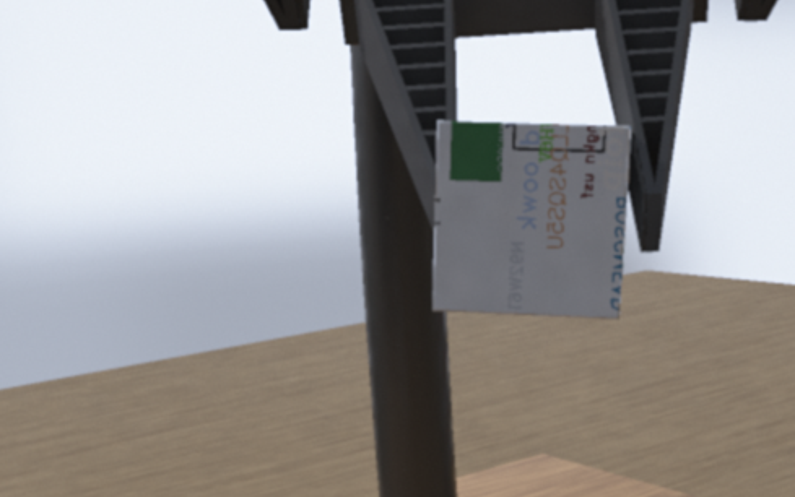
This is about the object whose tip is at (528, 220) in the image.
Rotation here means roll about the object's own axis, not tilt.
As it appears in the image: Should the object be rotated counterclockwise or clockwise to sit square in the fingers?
counterclockwise

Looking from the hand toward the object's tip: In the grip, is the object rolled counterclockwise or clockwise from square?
counterclockwise

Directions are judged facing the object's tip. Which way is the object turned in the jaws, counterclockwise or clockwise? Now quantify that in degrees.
5.2° clockwise

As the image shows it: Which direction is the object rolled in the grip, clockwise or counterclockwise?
clockwise

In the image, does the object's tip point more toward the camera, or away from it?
toward
